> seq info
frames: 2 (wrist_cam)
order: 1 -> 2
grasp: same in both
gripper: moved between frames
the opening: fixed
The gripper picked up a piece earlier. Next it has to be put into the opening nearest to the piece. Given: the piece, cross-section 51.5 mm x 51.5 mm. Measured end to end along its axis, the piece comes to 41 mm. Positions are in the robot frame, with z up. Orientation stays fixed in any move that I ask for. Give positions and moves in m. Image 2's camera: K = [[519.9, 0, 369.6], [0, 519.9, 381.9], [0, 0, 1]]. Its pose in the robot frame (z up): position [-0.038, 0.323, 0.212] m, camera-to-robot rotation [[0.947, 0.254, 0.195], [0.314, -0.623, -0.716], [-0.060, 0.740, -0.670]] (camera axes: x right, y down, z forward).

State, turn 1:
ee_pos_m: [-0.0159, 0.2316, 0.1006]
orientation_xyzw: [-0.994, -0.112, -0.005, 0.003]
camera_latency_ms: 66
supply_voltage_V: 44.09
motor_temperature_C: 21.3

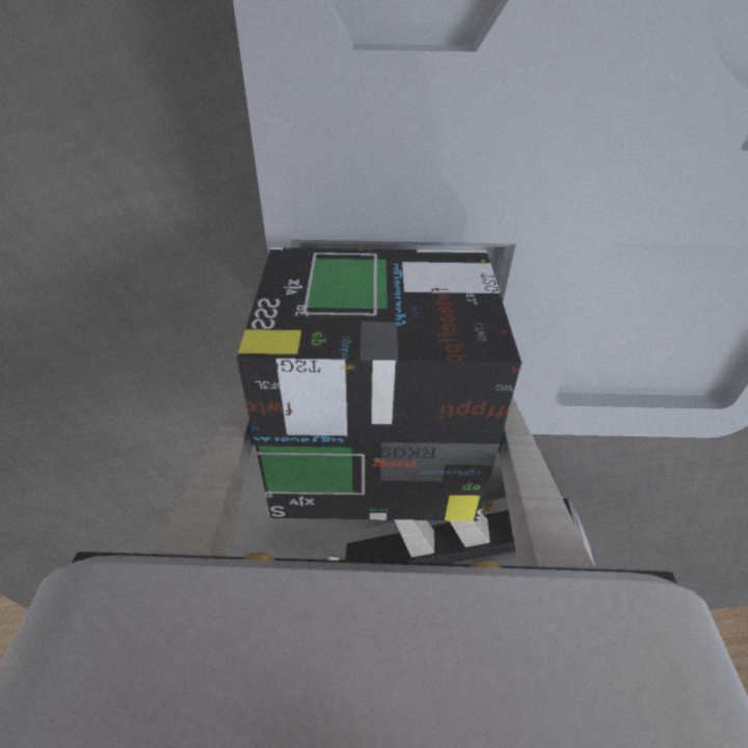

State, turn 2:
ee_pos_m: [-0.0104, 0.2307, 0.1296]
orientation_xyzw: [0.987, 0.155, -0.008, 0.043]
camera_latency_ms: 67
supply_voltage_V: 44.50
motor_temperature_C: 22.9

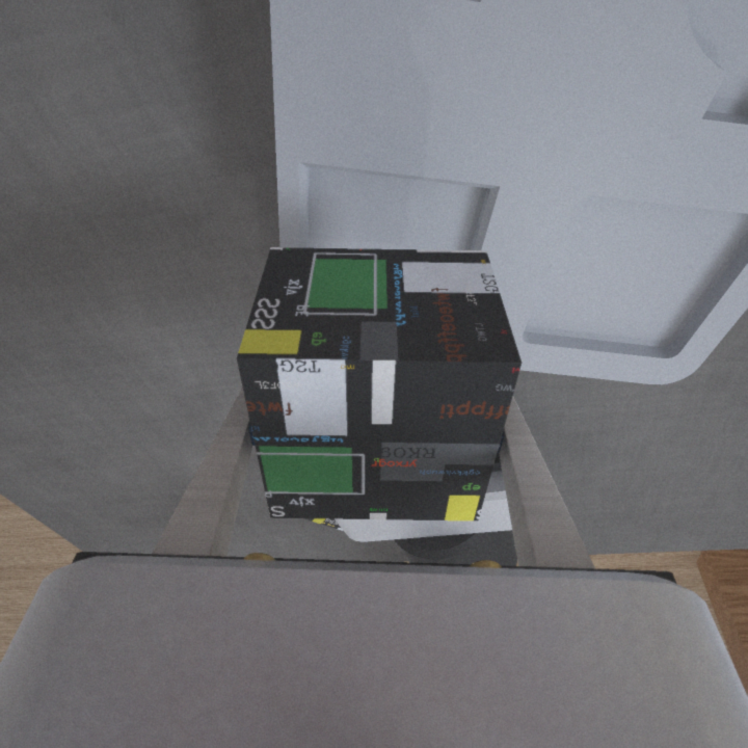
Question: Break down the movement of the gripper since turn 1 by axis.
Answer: [0.0055, -0.0009, 0.0290]
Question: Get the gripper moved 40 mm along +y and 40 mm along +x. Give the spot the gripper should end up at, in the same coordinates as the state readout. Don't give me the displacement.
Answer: [0.0296, 0.2707, 0.1296]
